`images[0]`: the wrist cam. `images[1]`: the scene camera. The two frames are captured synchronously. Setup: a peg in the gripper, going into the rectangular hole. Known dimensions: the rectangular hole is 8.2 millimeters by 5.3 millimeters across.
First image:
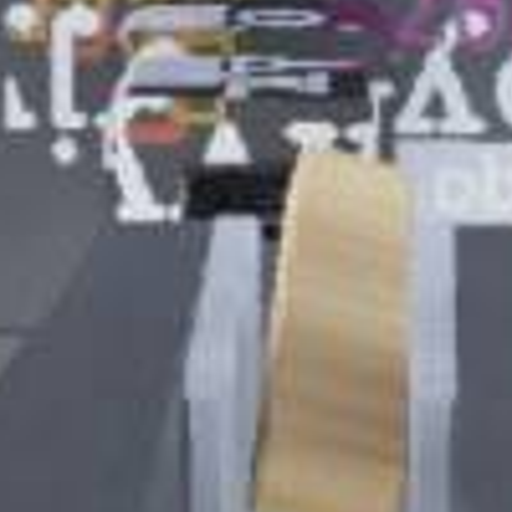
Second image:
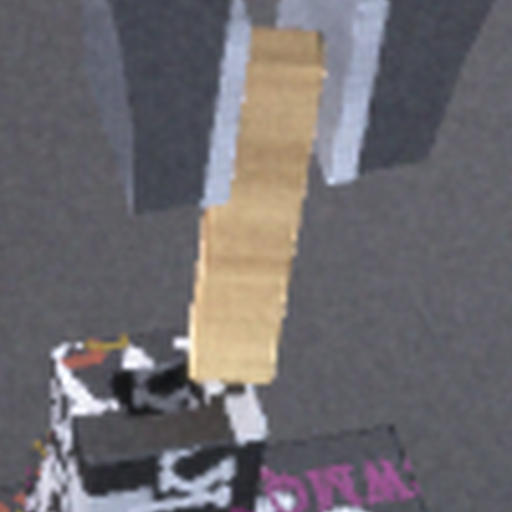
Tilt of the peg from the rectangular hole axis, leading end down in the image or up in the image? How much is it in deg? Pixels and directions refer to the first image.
up, 7 deg
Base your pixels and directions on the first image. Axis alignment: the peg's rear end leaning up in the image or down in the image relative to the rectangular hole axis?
down
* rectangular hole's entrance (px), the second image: [159, 388]
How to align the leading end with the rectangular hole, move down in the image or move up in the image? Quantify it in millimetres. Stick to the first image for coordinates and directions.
down, 1.1 mm
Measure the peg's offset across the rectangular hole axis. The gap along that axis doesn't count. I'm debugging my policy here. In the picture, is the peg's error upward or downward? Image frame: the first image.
Upward
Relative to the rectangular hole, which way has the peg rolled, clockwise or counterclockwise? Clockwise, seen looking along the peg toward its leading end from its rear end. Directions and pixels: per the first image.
clockwise
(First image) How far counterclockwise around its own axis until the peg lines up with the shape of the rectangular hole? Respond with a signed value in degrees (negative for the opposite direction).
15
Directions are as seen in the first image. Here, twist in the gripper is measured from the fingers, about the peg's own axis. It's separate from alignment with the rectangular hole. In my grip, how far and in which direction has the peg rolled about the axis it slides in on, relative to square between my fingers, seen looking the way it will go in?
15° clockwise
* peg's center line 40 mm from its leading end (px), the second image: [269, 92]
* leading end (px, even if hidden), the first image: [350, 184]
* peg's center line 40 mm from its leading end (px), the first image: [331, 449]
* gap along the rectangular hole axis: 0.4 mm
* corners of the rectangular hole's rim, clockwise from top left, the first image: [180, 159], [310, 161], [309, 242], [179, 241]
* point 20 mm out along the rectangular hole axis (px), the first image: [236, 278]
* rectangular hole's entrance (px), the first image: [245, 201]
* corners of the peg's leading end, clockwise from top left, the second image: [193, 346], [265, 349], [266, 381], [193, 378]
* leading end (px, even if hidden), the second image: [229, 363]
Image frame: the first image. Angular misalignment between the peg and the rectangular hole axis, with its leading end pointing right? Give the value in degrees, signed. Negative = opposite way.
2
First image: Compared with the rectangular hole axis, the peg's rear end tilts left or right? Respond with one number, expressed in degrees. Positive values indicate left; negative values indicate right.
2
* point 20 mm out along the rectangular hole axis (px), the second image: [173, 239]
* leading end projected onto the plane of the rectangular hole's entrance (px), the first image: [350, 183]
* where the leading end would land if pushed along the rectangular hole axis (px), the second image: [229, 366]
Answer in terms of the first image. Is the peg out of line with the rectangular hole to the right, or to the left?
right
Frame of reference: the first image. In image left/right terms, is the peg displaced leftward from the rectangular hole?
No
